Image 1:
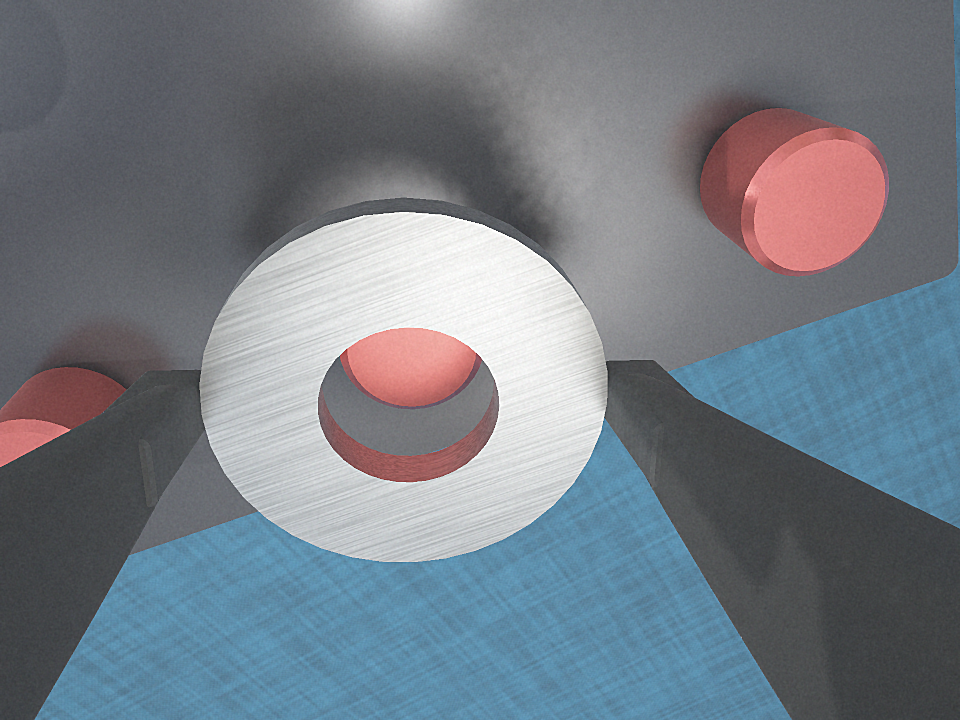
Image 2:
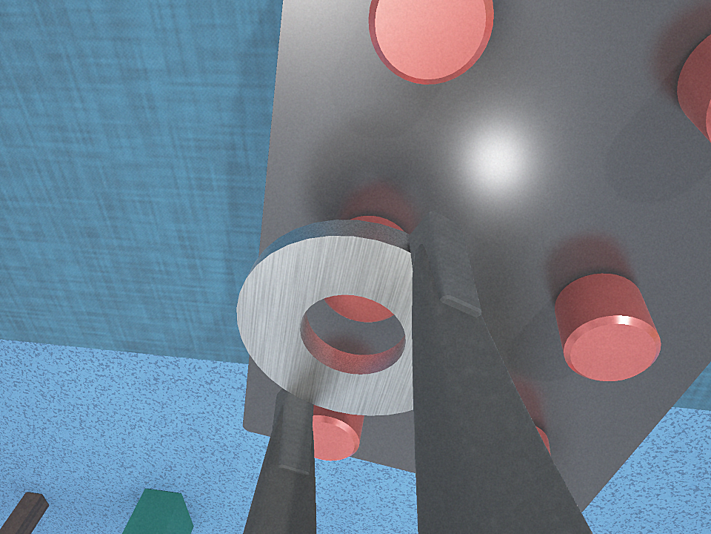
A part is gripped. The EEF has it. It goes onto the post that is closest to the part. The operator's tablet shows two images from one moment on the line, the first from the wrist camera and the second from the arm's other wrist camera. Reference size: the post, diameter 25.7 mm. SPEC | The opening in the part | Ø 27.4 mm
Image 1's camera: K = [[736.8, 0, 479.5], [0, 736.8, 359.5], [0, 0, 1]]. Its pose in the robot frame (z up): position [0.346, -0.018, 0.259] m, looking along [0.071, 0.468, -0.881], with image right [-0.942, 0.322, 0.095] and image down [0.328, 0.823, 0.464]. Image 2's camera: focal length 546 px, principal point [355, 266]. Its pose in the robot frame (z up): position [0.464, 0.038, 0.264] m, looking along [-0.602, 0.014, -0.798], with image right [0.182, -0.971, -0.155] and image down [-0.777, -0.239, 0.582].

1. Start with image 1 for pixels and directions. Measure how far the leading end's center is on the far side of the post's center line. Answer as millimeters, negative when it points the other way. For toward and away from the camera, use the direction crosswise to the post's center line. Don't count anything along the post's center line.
0
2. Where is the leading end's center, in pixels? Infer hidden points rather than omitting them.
[409, 385]
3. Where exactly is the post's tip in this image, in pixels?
[412, 351]
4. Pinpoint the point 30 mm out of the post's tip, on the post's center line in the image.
[415, 449]
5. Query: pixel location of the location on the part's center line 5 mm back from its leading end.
[409, 401]
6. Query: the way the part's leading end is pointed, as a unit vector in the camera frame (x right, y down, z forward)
[-0.09, -0.46, 0.88]
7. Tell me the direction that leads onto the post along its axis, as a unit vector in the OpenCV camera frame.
[-0.10, -0.46, 0.88]
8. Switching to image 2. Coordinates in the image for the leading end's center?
[356, 317]
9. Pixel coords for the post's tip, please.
[361, 292]
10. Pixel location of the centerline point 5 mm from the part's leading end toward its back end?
[353, 330]
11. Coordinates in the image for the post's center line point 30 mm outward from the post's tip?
[343, 369]
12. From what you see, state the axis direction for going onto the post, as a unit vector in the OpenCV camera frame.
[0.15, -0.58, 0.80]
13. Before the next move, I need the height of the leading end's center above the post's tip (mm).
12 mm
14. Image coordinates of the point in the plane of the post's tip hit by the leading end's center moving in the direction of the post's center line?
[363, 290]
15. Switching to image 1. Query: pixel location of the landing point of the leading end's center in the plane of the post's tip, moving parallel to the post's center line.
[408, 351]
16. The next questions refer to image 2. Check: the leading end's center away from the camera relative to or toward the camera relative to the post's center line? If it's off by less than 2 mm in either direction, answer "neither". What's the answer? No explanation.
neither
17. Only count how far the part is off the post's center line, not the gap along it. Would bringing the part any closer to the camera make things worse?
Yes
